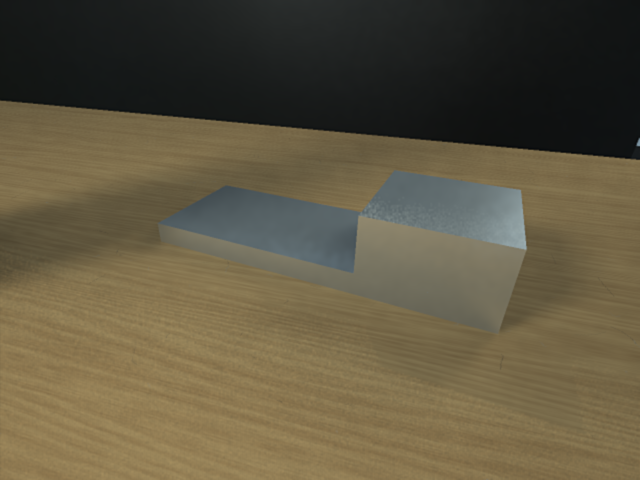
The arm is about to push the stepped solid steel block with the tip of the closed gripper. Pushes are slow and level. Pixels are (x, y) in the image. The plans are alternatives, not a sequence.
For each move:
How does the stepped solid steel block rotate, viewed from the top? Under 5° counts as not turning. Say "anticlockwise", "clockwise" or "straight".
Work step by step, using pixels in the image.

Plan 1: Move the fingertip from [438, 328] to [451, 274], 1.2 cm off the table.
Center of mass: [377, 236]
Looking along the push, its line passes 3.6 cm right of the center of mass.
Pushing on the right turns it counterclockwise.
Answer: anticlockwise

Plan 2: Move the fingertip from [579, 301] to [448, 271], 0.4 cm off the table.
Center of mass: [377, 236]
The line of the push goes through the center of mass.
That leaves almost no lever to turn it.
Answer: straight
